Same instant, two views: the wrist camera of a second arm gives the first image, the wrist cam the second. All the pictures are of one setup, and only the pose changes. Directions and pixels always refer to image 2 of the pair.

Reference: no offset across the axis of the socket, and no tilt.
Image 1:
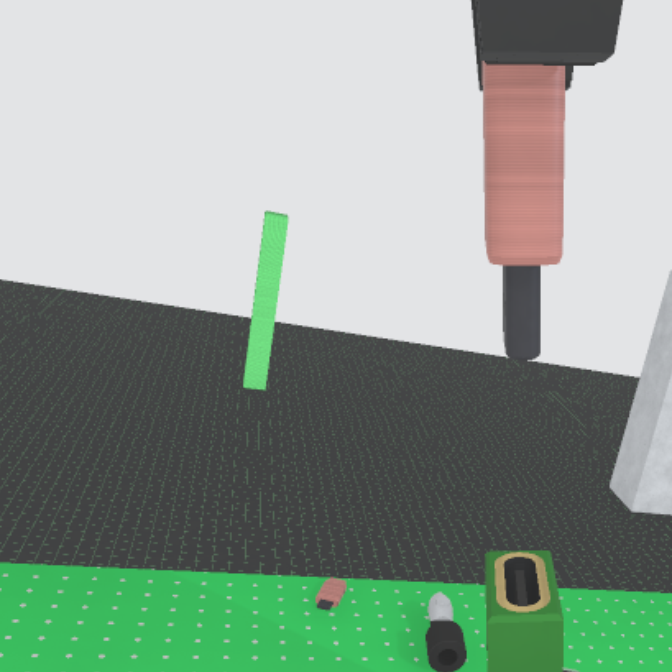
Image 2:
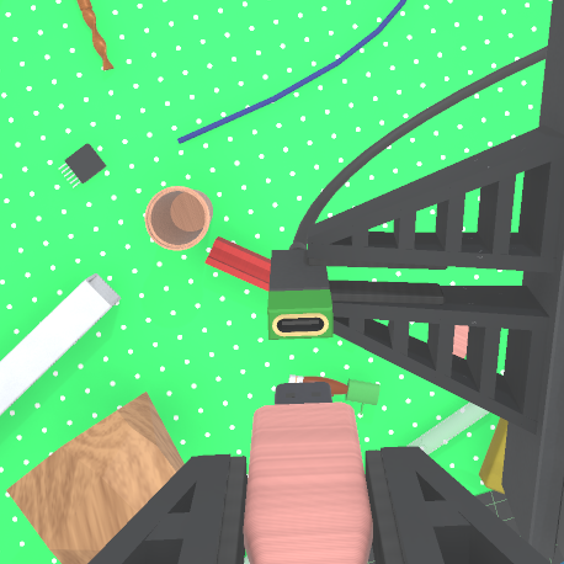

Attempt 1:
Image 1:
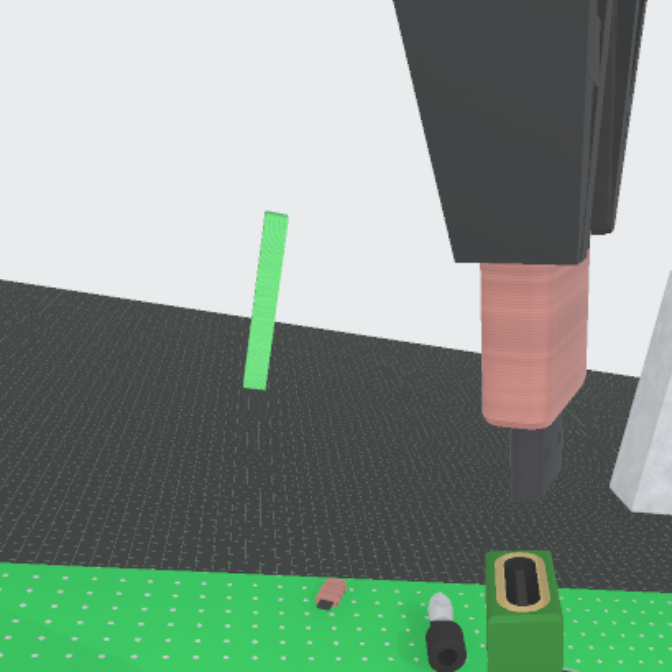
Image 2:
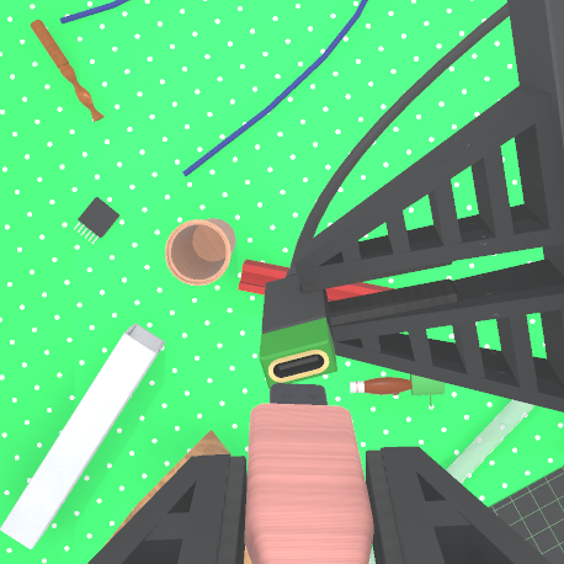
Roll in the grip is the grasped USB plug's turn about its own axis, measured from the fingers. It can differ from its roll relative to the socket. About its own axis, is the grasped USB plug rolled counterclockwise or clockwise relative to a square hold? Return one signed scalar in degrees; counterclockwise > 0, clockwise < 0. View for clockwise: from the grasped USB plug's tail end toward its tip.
-6
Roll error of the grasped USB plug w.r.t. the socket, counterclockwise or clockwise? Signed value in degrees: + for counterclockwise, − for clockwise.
-20
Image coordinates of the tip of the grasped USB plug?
[297, 390]
